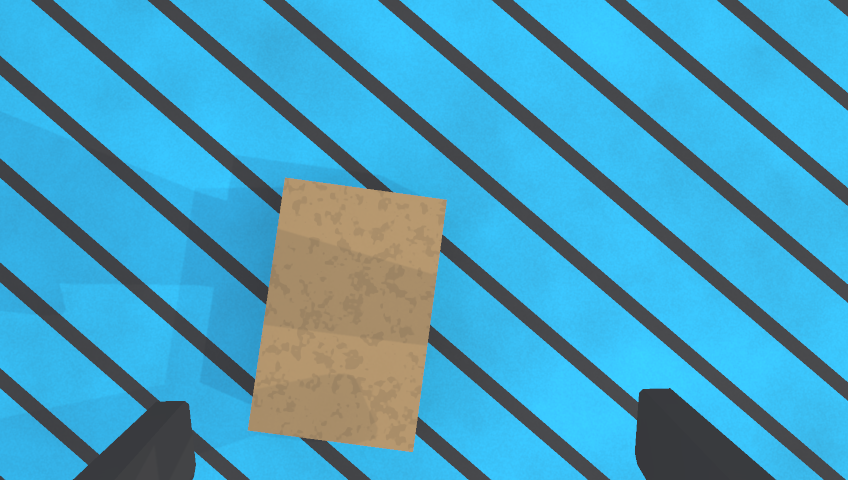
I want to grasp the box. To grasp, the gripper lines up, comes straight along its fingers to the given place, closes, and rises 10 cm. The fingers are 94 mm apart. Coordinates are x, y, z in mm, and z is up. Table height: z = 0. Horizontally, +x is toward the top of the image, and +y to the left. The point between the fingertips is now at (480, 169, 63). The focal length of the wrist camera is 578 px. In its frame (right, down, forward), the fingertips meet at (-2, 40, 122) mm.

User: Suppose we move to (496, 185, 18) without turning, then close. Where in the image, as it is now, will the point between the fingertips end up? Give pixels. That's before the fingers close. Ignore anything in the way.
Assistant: (358, 329)

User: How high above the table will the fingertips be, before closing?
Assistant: 18 mm

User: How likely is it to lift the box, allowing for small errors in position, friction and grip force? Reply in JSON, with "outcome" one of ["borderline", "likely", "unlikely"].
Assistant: {"outcome": "borderline"}

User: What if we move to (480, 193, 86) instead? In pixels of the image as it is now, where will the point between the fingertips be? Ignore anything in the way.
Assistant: (273, 467)

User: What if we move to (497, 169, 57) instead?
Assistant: (416, 346)
